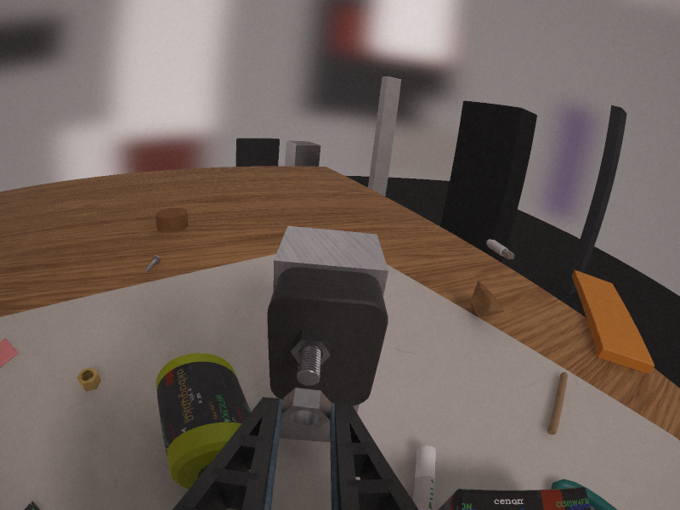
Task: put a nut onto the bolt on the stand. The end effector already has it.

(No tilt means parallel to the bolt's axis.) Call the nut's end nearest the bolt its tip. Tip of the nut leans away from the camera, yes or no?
No
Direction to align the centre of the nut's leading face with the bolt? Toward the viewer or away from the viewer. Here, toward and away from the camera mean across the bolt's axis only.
Away
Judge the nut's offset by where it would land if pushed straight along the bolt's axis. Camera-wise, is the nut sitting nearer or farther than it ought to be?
nearer
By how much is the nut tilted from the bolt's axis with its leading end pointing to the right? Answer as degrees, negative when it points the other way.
+2
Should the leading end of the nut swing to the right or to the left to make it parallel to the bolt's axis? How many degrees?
2 deg left
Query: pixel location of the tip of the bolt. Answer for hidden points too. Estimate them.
[308, 378]
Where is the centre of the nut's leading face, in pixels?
[307, 399]
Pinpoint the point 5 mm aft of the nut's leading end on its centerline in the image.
[305, 417]
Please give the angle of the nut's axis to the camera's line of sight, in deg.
58
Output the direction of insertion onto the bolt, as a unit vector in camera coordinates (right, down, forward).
[-0.01, -0.42, 0.91]
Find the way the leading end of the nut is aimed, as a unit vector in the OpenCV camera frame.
[0.03, -0.51, 0.86]
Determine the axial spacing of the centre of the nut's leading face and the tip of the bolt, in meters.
0.0078
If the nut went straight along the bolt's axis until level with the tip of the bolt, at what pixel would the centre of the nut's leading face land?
[309, 375]
